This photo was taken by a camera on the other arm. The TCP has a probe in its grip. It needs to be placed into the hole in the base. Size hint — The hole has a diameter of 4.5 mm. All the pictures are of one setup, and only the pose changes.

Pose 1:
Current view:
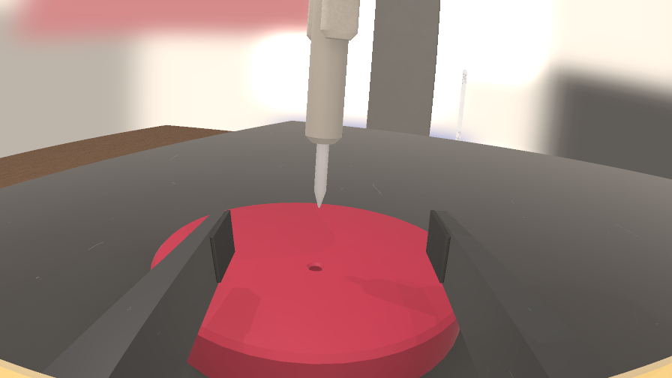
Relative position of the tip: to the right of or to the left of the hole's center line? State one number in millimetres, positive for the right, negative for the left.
0.0
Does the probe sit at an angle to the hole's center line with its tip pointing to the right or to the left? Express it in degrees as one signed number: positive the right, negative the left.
0.0
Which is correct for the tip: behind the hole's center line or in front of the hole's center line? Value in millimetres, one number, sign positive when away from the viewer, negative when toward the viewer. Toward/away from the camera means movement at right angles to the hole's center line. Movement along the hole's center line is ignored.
0.0
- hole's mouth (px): [315, 266]
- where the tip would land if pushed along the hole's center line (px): [315, 266]
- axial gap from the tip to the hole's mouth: 21.3 mm

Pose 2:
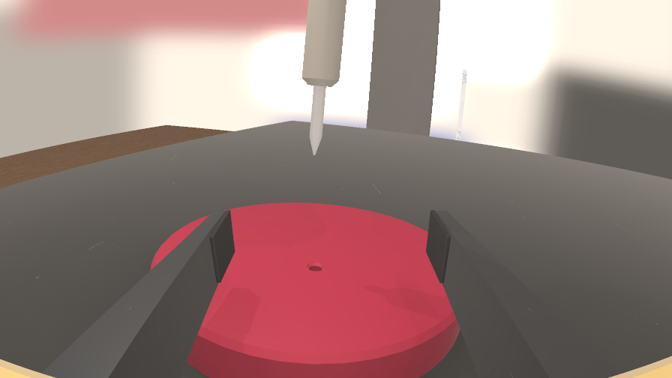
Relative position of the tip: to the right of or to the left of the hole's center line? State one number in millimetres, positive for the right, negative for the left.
-2.5
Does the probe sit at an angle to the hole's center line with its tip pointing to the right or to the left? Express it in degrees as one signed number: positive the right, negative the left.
-1.3
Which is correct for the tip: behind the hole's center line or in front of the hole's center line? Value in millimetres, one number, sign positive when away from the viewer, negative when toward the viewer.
-0.8
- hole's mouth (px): [315, 266]
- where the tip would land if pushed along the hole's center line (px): [308, 267]
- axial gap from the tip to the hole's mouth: 38.3 mm

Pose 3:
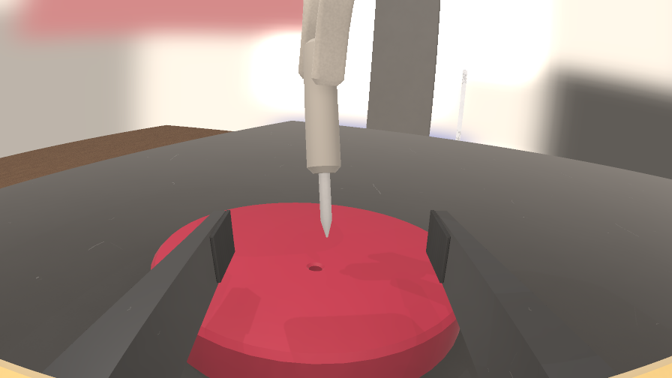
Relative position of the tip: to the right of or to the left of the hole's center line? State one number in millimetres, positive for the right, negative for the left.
+3.2
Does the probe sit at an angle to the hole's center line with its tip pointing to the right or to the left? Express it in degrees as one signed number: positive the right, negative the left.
+6.2
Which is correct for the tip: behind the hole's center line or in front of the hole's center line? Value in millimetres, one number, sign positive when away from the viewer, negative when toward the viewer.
0.0
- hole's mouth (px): [315, 266]
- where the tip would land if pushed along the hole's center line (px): [324, 267]
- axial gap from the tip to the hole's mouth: 11.2 mm

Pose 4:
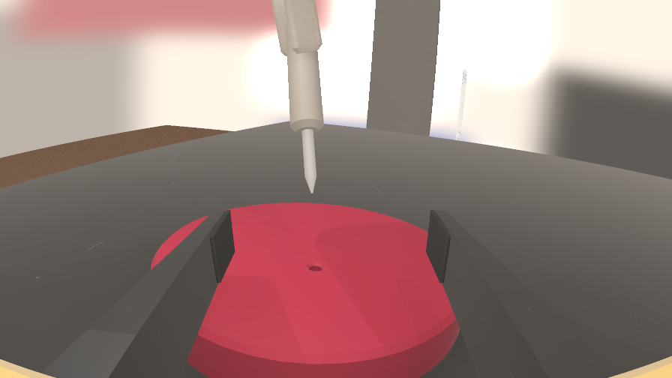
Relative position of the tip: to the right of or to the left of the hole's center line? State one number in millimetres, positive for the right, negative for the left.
-2.5
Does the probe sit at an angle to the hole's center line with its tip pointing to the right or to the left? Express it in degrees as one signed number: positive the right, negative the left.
+7.5
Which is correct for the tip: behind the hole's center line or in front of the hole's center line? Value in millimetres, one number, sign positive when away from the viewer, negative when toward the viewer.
-0.1
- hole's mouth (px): [315, 266]
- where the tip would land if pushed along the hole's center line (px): [308, 266]
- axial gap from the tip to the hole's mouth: 25.9 mm

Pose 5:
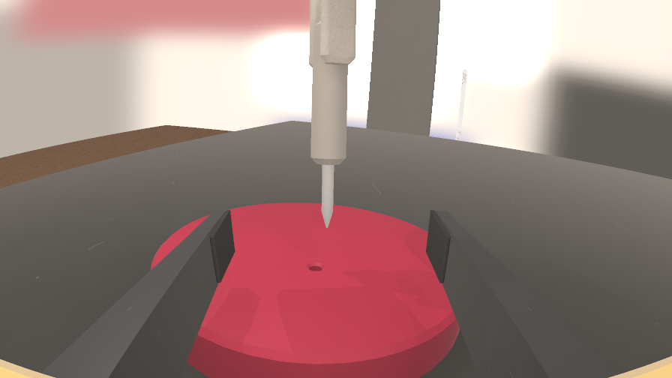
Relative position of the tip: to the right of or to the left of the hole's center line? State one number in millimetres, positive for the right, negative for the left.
+2.9
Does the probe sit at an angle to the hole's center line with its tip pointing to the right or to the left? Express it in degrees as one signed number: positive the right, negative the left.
+2.6
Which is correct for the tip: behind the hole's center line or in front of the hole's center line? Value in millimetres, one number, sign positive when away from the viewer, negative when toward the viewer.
+0.9
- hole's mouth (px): [315, 266]
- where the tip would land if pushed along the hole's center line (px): [324, 266]
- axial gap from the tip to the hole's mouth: 14.1 mm

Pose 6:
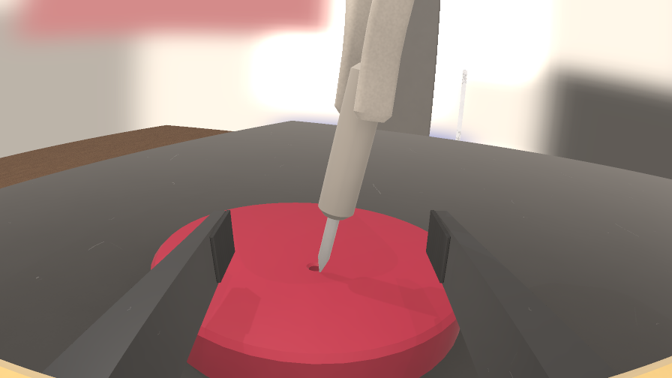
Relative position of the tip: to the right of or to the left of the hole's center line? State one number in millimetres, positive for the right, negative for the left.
+1.6
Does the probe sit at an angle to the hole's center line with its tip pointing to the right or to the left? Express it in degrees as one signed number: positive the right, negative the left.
-9.2
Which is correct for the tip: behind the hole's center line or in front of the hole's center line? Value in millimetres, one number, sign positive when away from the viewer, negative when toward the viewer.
-3.9
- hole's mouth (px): [315, 266]
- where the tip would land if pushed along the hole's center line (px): [319, 272]
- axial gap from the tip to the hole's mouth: 0.2 mm

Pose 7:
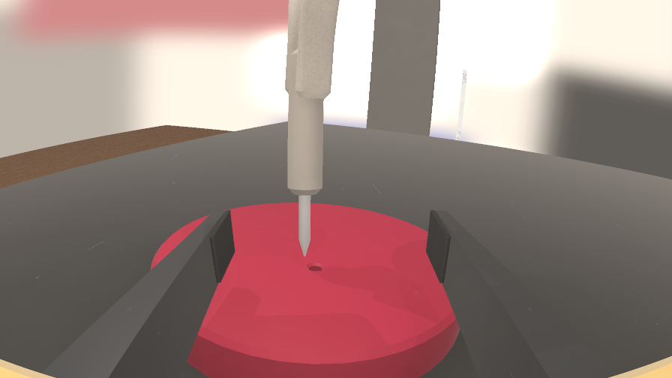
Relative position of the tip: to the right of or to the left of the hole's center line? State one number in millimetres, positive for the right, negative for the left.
-3.8
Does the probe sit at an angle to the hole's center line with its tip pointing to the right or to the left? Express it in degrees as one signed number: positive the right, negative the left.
+2.5
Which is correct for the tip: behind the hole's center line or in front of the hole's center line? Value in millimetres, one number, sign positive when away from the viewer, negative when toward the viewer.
-1.0
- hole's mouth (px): [315, 266]
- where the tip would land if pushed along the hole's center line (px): [304, 267]
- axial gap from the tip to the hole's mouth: 4.3 mm
